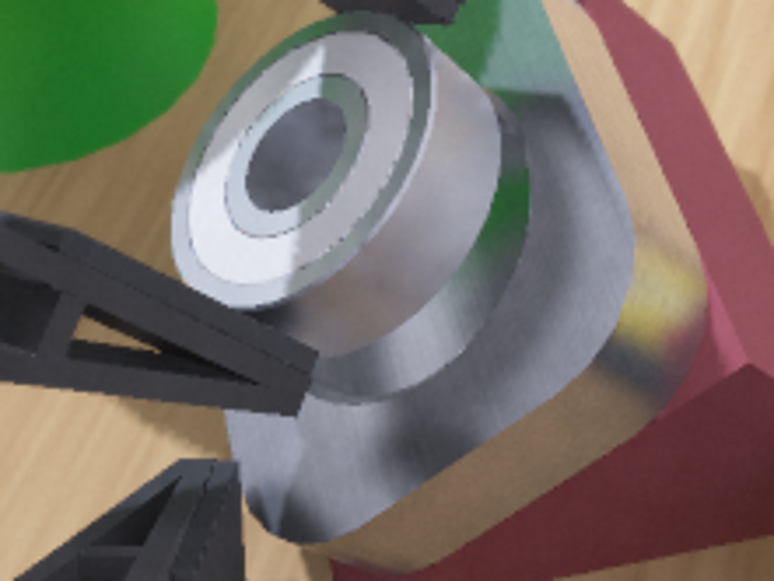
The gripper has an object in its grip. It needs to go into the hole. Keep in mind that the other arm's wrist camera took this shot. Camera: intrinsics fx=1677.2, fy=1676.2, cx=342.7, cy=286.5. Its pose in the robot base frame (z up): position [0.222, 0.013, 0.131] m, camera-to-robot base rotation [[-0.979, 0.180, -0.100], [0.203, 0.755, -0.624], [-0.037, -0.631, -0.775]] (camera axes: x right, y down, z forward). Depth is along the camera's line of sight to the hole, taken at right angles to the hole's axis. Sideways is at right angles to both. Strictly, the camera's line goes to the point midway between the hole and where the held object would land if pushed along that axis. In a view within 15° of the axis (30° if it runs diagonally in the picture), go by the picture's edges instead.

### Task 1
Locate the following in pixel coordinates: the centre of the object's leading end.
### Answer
[363, 207]
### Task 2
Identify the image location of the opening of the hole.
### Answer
[390, 238]
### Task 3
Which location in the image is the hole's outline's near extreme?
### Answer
[490, 297]
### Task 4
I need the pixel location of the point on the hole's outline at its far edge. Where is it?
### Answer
[304, 186]
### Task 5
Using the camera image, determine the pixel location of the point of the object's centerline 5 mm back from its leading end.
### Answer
[324, 178]
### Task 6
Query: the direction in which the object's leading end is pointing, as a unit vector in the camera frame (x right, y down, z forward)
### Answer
[0.63, 0.45, 0.64]
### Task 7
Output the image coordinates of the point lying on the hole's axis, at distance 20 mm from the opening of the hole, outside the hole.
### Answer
[224, 140]
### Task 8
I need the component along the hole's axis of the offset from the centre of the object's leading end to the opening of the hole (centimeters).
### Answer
0.59 cm
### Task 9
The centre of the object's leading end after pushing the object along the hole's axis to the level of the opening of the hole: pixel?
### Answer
[408, 234]
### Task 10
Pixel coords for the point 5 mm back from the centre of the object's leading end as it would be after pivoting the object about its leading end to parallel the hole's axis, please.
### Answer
[322, 183]
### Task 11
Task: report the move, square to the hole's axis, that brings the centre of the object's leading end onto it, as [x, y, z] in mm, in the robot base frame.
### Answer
[1.4, -1.0, -1.2]
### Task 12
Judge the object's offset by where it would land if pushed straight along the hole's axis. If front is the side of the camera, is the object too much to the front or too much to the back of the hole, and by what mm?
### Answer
Too much to the front, 1.8 mm.
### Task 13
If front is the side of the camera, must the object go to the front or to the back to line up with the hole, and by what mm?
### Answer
To the back, 1.8 mm.
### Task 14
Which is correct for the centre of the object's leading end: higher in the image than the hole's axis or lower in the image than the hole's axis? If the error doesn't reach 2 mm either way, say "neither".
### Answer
neither
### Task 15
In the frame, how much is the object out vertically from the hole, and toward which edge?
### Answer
1.1 mm, toward the top edge
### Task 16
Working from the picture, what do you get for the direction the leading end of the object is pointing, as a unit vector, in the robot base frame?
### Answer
[-0.60, 0.07, -0.80]
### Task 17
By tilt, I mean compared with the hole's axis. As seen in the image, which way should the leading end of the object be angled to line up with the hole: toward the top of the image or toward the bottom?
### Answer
top
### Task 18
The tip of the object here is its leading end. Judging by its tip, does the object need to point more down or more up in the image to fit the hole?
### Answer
up
